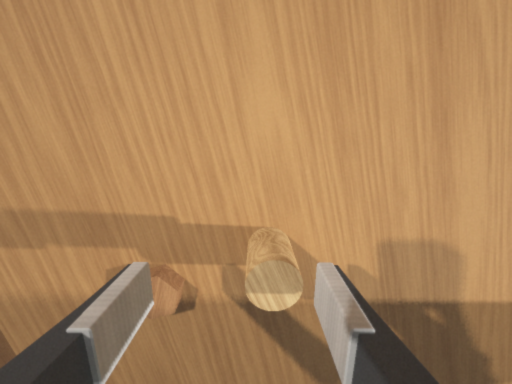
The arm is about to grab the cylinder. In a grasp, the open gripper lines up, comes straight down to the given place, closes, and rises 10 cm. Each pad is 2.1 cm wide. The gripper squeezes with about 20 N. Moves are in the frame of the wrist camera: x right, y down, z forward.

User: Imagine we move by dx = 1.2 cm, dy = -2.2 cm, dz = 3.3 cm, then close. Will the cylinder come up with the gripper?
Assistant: No

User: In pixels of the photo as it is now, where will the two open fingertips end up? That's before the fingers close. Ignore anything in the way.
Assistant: (195, 227) and (319, 228)

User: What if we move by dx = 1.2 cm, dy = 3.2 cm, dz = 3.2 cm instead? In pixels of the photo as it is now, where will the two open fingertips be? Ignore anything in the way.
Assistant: (194, 313) and (319, 313)

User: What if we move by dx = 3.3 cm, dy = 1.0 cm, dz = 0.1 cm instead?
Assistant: (221, 303) and (382, 304)

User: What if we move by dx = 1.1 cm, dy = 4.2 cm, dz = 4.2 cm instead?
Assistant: (198, 318) and (314, 319)

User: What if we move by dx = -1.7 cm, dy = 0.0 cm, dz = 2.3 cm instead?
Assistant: (142, 267) and (275, 267)
